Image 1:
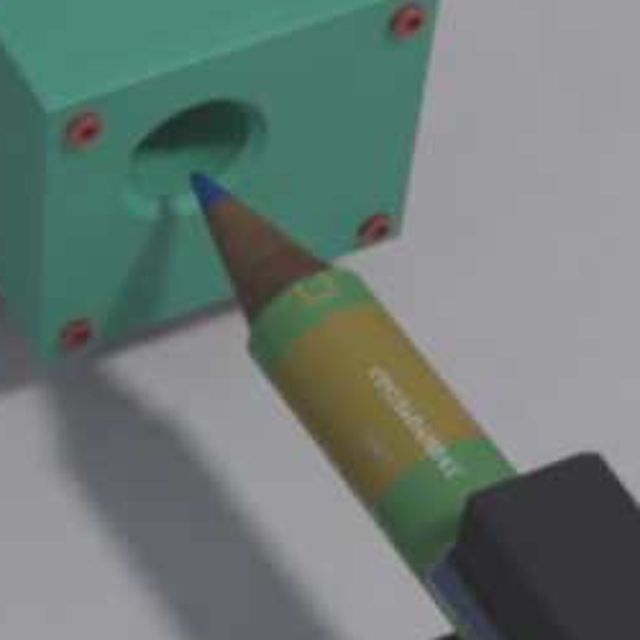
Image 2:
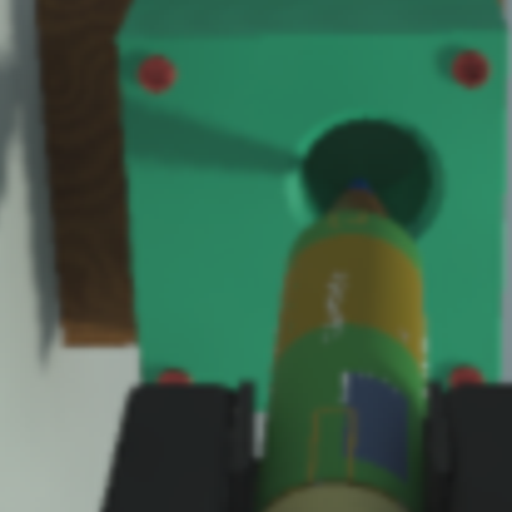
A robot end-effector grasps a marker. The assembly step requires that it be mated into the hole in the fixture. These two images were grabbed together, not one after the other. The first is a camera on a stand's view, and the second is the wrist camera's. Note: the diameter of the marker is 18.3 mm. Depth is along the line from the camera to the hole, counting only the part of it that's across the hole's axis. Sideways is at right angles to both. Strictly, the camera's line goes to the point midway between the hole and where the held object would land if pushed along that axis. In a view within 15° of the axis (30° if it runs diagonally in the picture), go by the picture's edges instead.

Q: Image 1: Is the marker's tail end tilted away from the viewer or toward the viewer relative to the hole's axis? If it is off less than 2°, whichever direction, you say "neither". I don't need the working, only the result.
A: Away
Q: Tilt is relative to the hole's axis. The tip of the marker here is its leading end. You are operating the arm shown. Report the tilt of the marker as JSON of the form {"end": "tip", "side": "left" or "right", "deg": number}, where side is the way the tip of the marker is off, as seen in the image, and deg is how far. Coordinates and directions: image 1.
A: {"end": "tip", "side": "left", "deg": 3}
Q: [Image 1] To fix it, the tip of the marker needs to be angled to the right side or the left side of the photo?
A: It needs to be angled to the right side.
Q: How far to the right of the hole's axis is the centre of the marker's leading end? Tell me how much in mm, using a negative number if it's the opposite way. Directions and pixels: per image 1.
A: -1.2
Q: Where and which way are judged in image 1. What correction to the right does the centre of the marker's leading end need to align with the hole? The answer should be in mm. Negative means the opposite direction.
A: +1.2
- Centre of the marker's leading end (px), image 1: [194, 175]
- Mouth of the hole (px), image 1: [194, 159]
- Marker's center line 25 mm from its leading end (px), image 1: [293, 301]
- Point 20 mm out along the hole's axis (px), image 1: [263, 259]
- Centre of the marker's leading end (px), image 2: [359, 184]
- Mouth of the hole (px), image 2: [365, 185]
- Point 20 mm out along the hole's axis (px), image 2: [367, 237]
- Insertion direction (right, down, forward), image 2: [0.00, -0.43, 0.90]
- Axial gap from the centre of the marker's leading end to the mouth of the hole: 1.9 mm
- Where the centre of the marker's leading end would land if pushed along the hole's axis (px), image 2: [359, 179]
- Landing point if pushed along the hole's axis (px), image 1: [188, 165]
